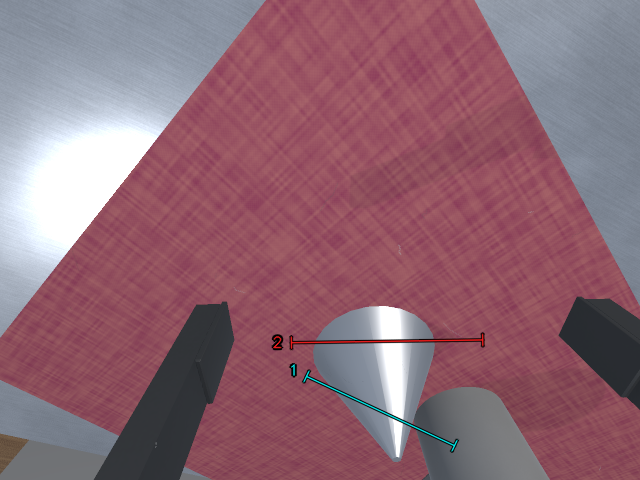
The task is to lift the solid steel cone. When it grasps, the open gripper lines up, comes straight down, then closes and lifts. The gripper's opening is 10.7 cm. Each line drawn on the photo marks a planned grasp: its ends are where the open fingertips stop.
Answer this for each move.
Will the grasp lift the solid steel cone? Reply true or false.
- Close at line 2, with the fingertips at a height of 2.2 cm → false
